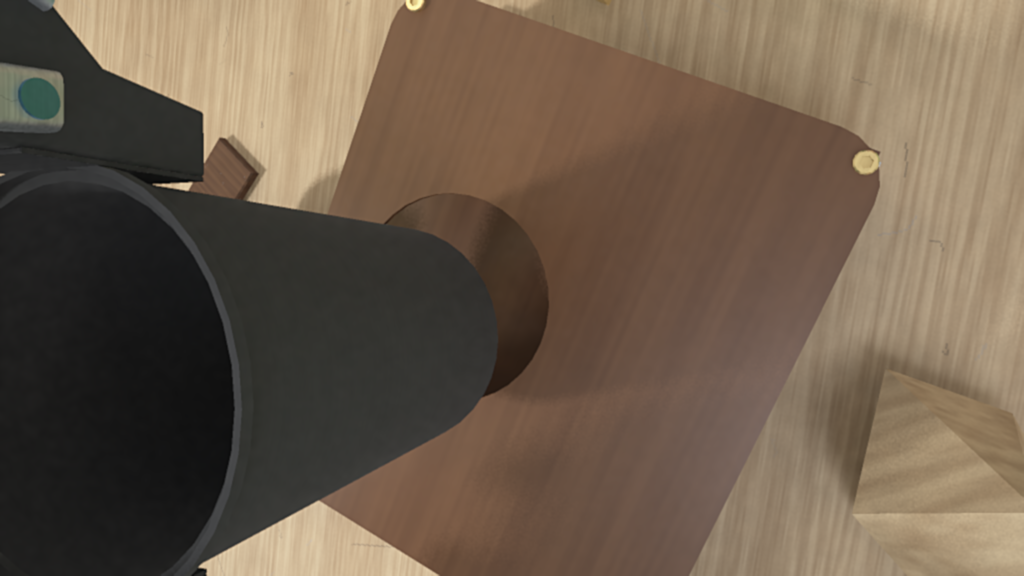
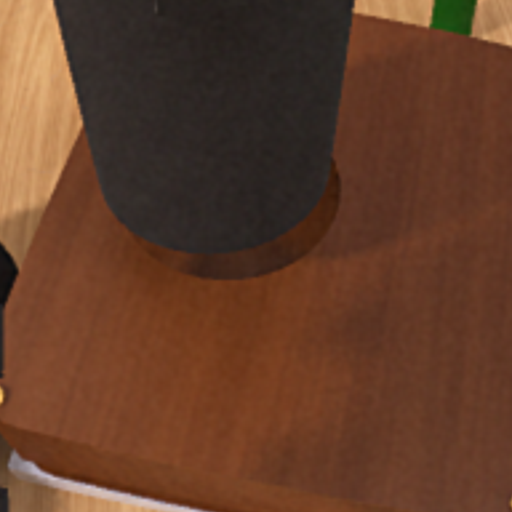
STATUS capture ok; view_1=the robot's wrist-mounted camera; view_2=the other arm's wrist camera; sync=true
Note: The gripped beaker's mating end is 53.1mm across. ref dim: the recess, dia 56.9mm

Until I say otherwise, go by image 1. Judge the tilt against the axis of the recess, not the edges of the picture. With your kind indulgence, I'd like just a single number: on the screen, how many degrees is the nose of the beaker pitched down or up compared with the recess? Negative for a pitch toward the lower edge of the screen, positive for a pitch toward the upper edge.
-3°
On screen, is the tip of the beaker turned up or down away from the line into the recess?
down
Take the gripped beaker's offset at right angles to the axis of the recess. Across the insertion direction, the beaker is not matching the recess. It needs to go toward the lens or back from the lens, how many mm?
Toward the lens, 6.2 mm.
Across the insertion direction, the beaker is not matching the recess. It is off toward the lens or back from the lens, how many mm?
Back from the lens, 6.2 mm.
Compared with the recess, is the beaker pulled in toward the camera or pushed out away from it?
Pushed out
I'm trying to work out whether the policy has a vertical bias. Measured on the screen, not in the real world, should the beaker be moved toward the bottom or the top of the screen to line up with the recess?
Top
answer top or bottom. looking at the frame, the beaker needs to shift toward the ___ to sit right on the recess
top
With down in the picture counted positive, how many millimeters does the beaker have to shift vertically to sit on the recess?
-6.2 mm
